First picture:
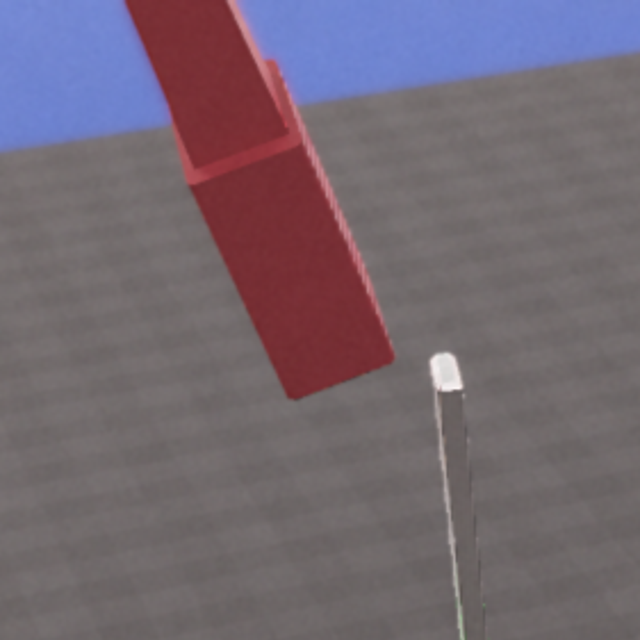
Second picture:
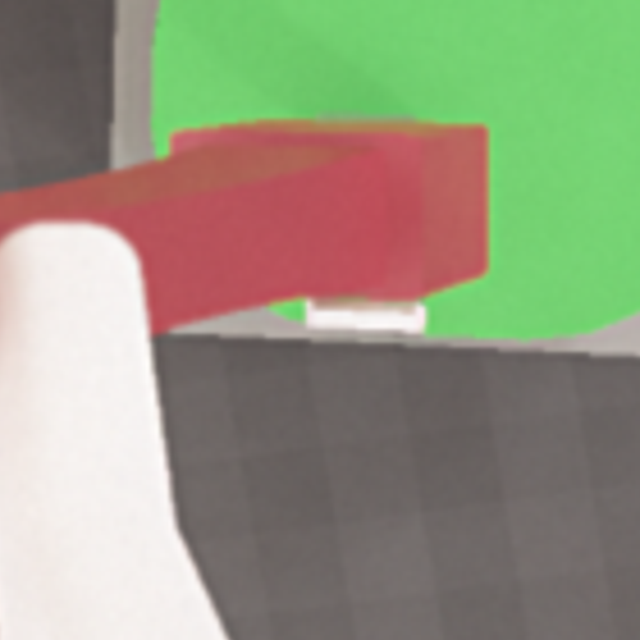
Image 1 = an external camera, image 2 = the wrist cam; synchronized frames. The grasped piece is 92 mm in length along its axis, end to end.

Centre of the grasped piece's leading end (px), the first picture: (329, 337)
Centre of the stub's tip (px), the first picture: (445, 367)
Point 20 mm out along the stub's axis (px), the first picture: (415, 81)
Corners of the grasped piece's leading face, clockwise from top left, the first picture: (263, 311), (367, 272), (398, 364), (290, 405)
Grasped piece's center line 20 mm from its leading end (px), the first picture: (218, 87)
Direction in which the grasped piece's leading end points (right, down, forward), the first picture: [0.23, 0.71, 0.67]
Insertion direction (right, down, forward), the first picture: [0.03, 0.88, 0.48]
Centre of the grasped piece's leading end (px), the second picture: (370, 197)
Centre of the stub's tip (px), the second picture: (364, 320)
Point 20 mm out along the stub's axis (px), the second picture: (363, 465)
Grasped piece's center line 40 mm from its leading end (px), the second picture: (176, 241)
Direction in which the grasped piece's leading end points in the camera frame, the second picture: [0.31, 0.03, 0.95]
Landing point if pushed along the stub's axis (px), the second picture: (370, 178)
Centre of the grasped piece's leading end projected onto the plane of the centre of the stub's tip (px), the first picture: (335, 379)

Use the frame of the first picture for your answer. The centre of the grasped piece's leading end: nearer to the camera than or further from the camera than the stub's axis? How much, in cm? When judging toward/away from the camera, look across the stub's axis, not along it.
Nearer, 0.02 cm

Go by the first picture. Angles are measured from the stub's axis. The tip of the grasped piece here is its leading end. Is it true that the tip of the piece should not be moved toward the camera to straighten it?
No

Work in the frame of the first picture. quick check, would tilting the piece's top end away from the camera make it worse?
no

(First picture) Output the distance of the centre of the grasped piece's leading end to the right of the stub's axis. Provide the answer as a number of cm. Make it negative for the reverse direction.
-0.74

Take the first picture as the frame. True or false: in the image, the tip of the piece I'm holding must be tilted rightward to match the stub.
False

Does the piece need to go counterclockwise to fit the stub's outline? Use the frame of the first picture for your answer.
No

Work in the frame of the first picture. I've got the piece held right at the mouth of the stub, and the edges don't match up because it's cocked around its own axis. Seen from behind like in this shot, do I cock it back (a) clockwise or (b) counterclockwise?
a

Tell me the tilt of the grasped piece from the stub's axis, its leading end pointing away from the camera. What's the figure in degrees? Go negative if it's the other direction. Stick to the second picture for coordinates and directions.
15.0

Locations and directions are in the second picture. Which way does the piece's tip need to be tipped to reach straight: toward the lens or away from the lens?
Toward the lens, by 15.0°.

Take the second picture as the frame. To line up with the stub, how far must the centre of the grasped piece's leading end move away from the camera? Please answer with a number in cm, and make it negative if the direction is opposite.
0.74

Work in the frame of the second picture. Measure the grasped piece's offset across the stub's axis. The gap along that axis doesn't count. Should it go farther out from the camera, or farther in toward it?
Farther out from the camera, 7.4 mm.
